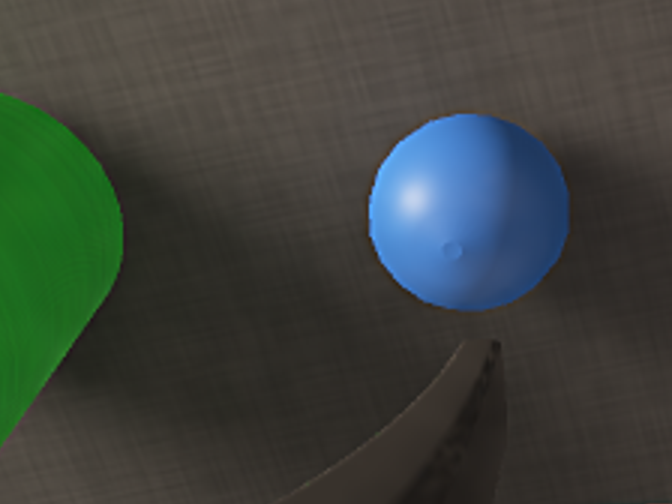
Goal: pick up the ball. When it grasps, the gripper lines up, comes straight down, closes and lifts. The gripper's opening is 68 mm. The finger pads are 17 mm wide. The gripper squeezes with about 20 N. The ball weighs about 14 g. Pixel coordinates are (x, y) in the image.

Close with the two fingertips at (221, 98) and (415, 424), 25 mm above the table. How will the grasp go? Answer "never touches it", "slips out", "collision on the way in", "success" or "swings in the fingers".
never touches it
